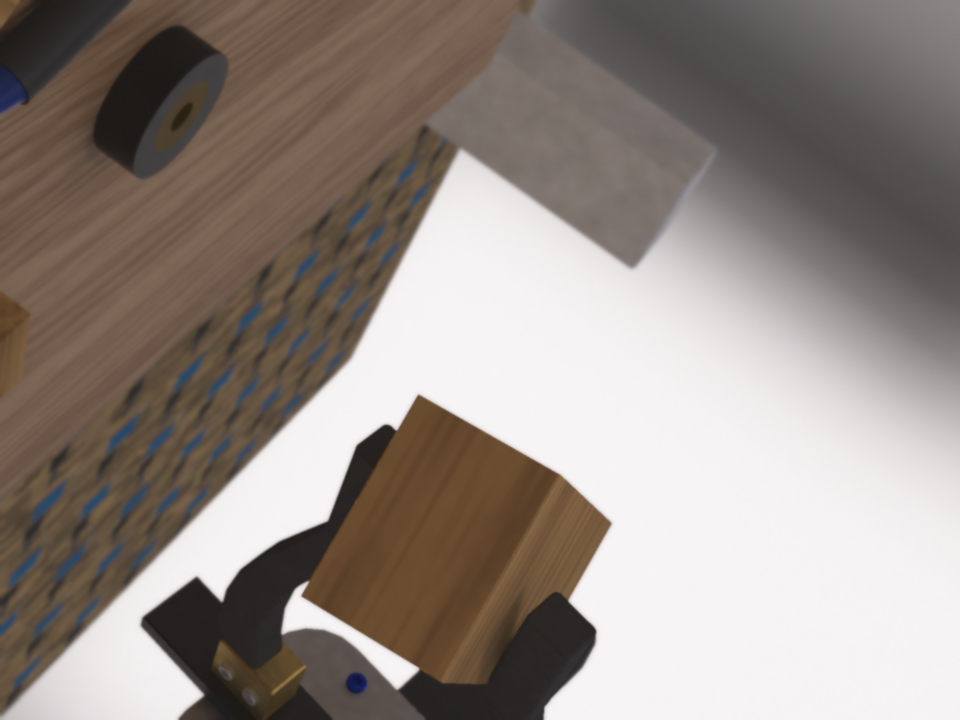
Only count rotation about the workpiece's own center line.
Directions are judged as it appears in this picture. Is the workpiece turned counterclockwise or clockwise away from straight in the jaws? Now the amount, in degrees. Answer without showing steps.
14.4° counterclockwise
